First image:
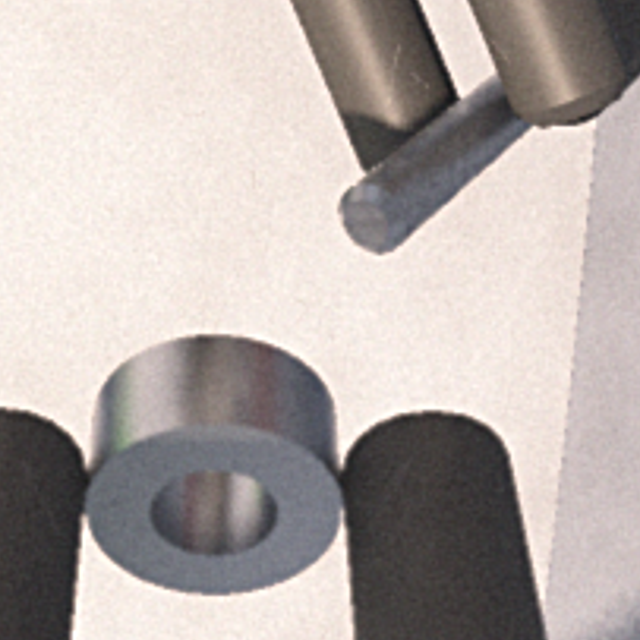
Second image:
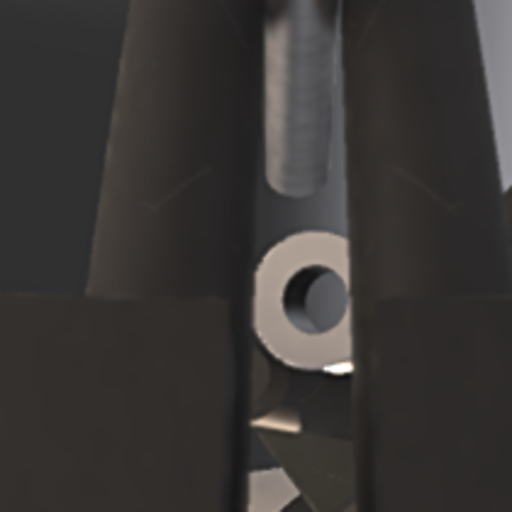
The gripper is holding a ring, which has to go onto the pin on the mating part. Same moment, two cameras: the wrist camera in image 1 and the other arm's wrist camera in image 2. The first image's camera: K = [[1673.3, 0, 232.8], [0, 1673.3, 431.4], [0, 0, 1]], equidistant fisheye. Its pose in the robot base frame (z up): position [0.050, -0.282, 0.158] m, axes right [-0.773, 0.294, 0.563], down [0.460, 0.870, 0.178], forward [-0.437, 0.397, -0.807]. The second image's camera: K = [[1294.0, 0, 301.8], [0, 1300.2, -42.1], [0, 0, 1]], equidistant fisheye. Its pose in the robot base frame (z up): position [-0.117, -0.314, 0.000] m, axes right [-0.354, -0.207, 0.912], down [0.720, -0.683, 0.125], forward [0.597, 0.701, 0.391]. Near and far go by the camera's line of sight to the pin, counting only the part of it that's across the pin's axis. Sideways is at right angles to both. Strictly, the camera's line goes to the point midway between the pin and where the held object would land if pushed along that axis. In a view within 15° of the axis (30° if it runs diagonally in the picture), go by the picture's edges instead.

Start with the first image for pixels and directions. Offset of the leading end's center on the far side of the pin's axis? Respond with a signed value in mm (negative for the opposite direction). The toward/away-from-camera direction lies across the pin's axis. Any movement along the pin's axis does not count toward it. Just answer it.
-1.4

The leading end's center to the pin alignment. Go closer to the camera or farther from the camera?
Farther

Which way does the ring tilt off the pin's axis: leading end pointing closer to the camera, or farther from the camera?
Farther

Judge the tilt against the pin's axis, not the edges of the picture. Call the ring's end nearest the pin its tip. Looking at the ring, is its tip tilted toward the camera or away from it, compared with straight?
away
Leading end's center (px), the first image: x=214, y=421
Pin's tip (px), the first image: x=365, y=224
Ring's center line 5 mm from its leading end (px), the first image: x=214, y=475
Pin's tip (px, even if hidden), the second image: x=297, y=177
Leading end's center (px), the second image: x=315, y=299
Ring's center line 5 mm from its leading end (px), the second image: x=328, y=302
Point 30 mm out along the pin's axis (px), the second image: x=293, y=326
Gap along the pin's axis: 28.5 mm
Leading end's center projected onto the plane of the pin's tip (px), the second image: x=322, y=153
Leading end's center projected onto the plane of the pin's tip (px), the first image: x=405, y=248
